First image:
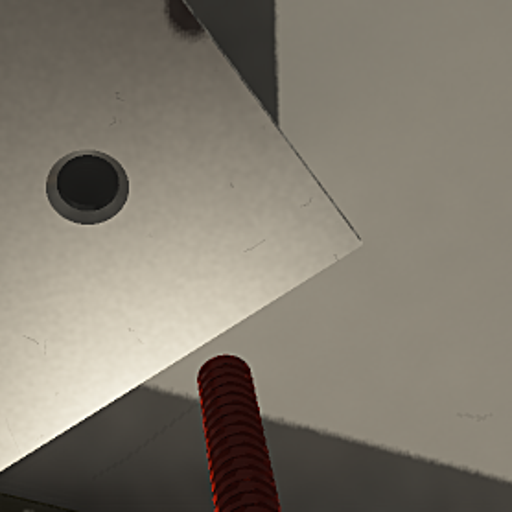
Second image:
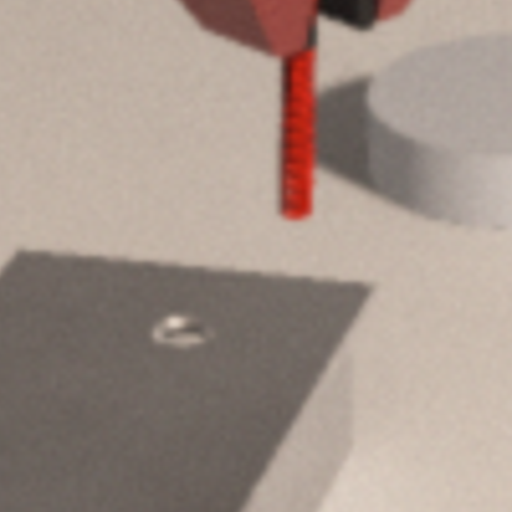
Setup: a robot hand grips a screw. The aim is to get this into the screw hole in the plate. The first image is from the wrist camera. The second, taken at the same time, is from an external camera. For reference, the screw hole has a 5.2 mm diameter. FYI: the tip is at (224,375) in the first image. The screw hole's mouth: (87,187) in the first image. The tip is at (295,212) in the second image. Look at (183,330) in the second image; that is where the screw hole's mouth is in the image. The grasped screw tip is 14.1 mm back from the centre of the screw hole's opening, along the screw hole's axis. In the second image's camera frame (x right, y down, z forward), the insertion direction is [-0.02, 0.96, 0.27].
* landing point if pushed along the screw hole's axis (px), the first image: (207,270)
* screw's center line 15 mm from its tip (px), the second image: (297,89)
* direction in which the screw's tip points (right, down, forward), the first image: [-0.05, -0.36, 0.93]
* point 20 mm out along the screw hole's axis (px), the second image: (178,167)
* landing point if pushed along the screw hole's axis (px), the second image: (297,326)

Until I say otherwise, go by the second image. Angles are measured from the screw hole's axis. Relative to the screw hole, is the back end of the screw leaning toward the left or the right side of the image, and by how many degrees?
Toward the right side, 2 degrees

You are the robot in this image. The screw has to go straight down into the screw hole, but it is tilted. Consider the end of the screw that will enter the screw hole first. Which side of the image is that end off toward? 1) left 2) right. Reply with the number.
1
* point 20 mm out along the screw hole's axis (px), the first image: (76,332)

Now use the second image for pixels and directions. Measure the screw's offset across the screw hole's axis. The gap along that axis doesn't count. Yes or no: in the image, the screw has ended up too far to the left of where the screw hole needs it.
No

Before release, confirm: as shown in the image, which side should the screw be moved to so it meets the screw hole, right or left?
Left
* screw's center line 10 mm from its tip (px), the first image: (243,484)
